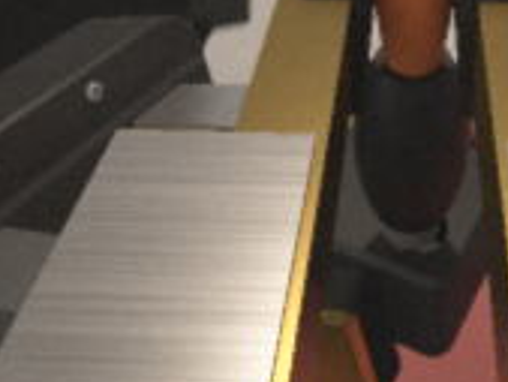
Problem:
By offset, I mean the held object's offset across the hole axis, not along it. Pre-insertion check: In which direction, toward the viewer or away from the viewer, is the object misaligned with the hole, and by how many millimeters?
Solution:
Toward the viewer, 1.2 mm

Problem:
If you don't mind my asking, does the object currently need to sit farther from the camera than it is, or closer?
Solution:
farther

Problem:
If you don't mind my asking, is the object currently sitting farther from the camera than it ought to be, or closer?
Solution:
closer

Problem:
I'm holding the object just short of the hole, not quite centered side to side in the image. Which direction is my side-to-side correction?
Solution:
Rightward.

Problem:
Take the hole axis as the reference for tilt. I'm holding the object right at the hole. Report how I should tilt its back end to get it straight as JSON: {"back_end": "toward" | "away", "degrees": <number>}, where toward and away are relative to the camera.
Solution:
{"back_end": "away", "degrees": 4.9}
